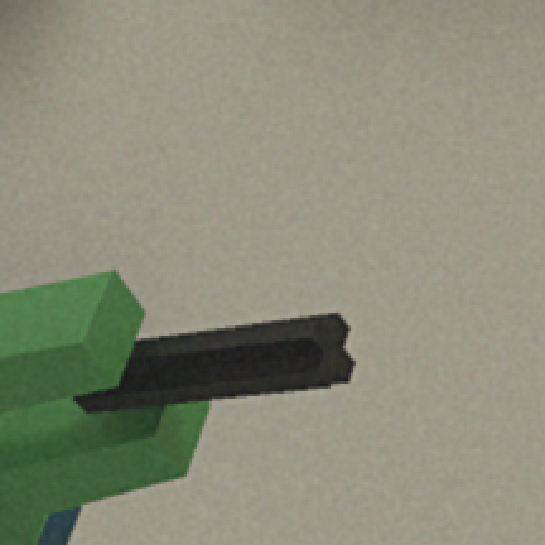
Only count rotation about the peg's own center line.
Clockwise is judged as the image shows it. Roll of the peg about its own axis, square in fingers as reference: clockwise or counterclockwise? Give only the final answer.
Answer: counterclockwise

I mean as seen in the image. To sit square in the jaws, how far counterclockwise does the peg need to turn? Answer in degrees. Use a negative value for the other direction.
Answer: -6
